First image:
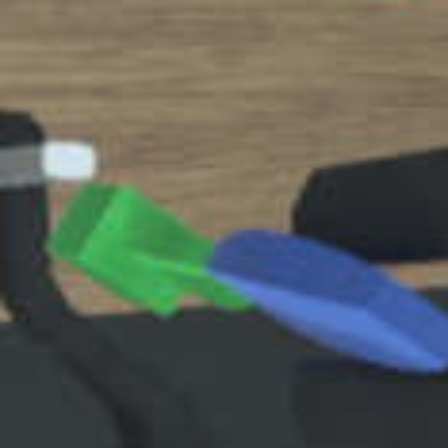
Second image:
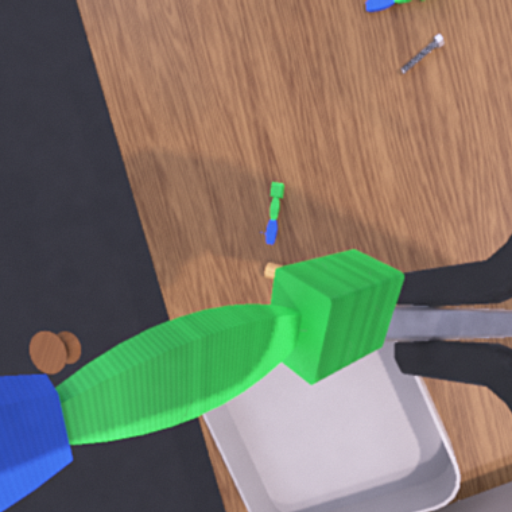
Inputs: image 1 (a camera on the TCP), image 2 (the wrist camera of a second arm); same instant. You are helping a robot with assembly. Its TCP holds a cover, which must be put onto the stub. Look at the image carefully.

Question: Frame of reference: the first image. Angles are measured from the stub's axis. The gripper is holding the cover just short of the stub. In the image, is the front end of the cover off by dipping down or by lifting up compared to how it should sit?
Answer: up
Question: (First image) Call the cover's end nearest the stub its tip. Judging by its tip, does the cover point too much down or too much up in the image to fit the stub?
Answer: up
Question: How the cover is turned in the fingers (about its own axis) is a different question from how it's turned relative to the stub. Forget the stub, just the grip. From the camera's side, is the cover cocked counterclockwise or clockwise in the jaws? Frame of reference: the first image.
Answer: clockwise
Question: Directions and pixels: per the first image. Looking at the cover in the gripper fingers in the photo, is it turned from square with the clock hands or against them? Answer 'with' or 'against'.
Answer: with
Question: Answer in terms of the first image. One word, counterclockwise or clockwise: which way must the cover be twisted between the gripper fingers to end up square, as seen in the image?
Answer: counterclockwise
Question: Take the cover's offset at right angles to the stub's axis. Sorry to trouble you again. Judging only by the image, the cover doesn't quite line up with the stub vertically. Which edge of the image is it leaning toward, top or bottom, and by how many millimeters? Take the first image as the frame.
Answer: Bottom, 7.6 mm
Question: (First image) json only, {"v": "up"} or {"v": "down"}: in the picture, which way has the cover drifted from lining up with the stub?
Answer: {"v": "down"}
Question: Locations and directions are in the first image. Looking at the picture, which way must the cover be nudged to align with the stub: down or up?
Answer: Up
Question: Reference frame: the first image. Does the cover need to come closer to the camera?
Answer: Yes.
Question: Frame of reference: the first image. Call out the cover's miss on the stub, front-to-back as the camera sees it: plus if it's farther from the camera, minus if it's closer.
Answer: +2.1 mm
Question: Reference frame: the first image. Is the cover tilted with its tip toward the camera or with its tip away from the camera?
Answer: It's tilted 16° with its tip away from the camera.
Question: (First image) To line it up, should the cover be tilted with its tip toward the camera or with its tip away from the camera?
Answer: Tilt it 16° with its tip toward the camera.
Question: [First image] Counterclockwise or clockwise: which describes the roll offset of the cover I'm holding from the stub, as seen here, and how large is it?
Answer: Clockwise, 30°.
